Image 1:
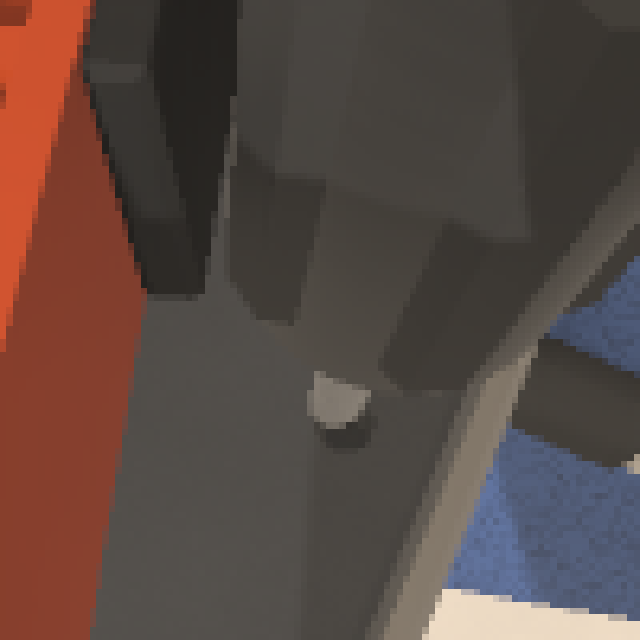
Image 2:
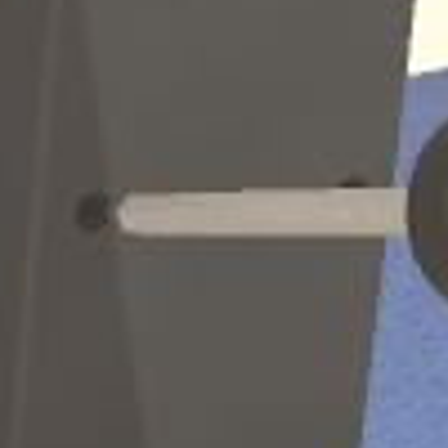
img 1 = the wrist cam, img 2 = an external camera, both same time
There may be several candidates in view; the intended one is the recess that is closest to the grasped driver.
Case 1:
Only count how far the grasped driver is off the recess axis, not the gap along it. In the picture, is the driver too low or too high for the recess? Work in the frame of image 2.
It's too high in the picture.
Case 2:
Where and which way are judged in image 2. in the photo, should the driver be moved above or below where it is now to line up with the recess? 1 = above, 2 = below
2
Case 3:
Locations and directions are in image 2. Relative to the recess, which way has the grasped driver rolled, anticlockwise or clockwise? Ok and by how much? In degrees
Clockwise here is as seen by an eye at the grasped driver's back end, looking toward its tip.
Can't tell exactly from this view: somewhere between 1.0° anticlockwise and 31.0° anticlockwise. A closer look or another angle would help.
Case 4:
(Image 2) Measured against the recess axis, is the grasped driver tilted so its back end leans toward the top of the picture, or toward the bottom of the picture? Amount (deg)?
8.0° up
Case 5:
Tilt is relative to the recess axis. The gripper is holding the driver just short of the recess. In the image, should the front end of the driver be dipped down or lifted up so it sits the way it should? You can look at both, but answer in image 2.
up
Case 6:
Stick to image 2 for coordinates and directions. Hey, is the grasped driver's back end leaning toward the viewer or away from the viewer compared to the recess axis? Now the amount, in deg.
12.9° toward
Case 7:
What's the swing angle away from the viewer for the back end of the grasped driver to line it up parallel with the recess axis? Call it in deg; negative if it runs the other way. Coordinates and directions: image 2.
12.9
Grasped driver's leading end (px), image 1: [333, 404]
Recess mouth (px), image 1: [345, 425]
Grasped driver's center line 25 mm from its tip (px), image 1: [355, 352]
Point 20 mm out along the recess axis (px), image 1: [336, 332]
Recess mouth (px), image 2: [93, 212]
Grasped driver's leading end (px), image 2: [132, 214]
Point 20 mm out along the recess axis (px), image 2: [216, 244]
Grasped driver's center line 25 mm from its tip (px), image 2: [260, 213]
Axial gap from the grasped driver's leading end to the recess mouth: 6 mm
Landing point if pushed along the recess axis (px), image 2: [98, 205]
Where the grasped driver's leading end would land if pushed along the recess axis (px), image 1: [336, 429]
